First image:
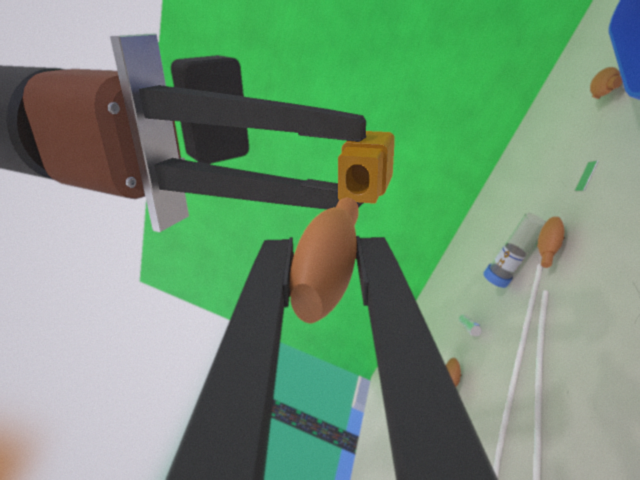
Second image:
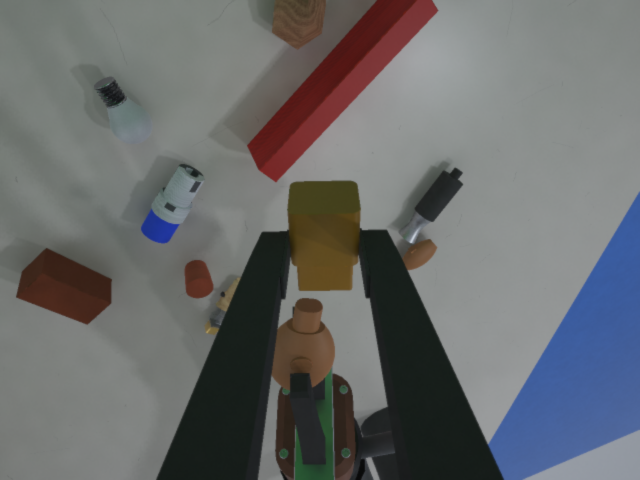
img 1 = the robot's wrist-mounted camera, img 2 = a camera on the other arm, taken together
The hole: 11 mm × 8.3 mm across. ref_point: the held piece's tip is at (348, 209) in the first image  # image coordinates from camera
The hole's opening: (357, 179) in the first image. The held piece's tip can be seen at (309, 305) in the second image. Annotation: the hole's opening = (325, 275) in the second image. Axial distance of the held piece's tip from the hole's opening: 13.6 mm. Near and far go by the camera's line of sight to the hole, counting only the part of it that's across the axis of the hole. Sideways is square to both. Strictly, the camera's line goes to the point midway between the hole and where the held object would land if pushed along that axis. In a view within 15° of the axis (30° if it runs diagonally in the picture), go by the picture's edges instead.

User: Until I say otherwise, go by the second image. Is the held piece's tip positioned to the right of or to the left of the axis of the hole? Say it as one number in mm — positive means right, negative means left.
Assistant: -5.5
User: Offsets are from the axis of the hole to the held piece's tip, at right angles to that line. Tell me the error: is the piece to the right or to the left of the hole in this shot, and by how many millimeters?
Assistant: To the left, 5.5 millimeters
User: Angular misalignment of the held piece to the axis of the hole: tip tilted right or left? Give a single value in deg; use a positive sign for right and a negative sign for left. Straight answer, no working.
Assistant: 9
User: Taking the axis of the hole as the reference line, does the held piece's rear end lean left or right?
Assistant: Left
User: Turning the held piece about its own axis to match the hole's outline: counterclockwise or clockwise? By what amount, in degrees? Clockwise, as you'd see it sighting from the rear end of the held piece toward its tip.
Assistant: Counterclockwise, 1 degree
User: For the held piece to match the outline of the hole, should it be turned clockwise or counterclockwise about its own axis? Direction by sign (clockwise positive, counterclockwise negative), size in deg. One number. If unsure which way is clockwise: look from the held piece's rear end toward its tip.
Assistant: -1
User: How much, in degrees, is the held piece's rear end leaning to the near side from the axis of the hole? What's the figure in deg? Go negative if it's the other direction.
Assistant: 0
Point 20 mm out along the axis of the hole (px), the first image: (344, 201)
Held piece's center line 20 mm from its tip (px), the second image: (302, 342)
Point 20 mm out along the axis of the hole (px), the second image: (325, 317)
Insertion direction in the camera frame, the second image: [-0.02, -0.79, -0.62]
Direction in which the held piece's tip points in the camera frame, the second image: [0.14, -0.78, -0.60]
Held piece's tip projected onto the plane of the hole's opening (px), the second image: (307, 275)
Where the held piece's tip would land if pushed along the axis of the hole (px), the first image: (356, 194)
